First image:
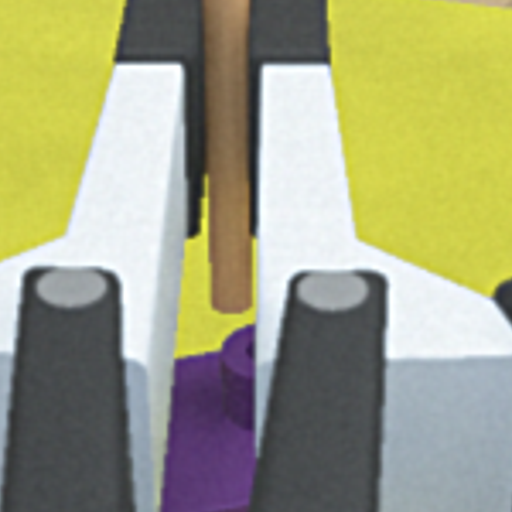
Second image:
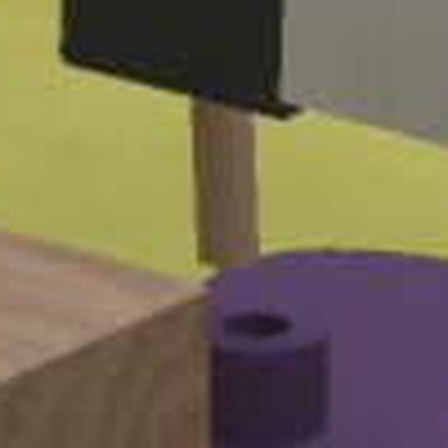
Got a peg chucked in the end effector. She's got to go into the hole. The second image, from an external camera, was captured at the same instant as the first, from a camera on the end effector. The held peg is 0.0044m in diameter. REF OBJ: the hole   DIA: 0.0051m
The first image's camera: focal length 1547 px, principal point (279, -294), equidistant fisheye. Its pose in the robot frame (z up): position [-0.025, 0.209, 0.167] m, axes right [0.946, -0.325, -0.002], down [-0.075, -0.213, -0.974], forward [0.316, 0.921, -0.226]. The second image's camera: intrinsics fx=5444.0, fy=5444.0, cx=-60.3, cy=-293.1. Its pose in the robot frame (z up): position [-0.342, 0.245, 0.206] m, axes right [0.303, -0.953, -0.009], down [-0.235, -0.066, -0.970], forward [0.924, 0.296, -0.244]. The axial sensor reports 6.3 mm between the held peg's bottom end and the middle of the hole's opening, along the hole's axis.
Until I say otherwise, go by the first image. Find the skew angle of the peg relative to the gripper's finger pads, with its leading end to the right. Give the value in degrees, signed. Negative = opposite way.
0
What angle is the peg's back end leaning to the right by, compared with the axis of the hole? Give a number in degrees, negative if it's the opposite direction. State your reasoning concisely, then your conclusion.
Leading end at (231, 303)
30 mm back along its center line: (226, 40)
If it were straight, that would be at (227, 46)
The difference has a component of 0.5 px to the left
At about 10.44 px/mm, that's 0.5 / 10.44 = 0.0 mm
Its back end leans asin(0.0 / 30) = 0° that way
Answer: 0
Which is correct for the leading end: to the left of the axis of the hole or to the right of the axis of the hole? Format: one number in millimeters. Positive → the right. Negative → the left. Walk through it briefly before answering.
Leading end at (231, 303), hole at (270, 349)
Gap along the axis ≈ 6.3 mm
Pushed straight in, it lands at (232, 350)
Its miss has a component of 38.0 px to the left
Scale that way ≈ 9.5 px/mm
Offset = 38.0 / 9.5 = 4.0 mm
Answer: -4.0
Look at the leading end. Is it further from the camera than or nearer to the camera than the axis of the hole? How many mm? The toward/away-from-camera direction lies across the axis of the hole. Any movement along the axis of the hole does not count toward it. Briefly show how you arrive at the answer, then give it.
The first image: leading end at (231, 303), hole at (270, 349)
The second image: leading end at (228, 258), hole at (256, 324)
Let g be the gap along the axis, d the offset away from the first image's camera, and s the offset to the right in the first image
s ≈ -4.0 mm
In the first image it looks 4.9 mm out along the axis: 0.8 g + 0.6 d + 0.01 s = 4.9
In the second image it looks -2.0 mm across the axis (right is positive): -0.85 d + 0.53 s = -2.0
Solving: g = 6.3 mm, d = -0.1 mm
Answer: 0.1 mm nearer
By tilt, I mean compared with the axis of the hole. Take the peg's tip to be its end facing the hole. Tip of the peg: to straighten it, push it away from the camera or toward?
Away
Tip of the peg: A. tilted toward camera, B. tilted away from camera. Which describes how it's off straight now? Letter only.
A
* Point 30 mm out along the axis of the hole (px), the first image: (269, 104)
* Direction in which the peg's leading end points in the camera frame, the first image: [0.00, 0.98, 0.17]
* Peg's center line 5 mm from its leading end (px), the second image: (225, 191)
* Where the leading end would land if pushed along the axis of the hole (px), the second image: (228, 341)
